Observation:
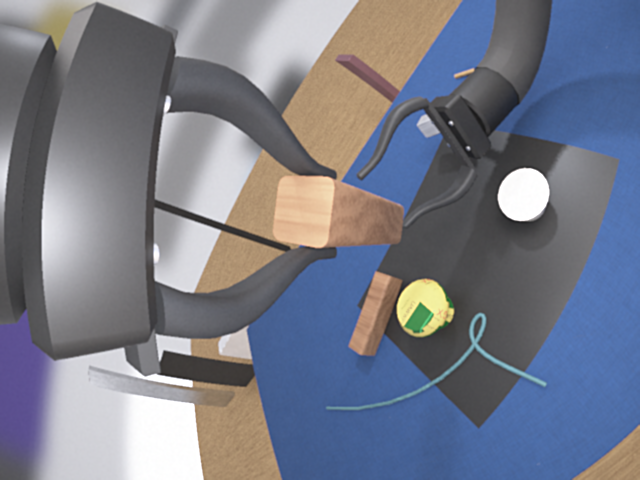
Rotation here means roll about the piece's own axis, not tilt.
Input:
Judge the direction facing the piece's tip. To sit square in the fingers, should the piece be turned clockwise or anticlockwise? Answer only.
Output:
clockwise
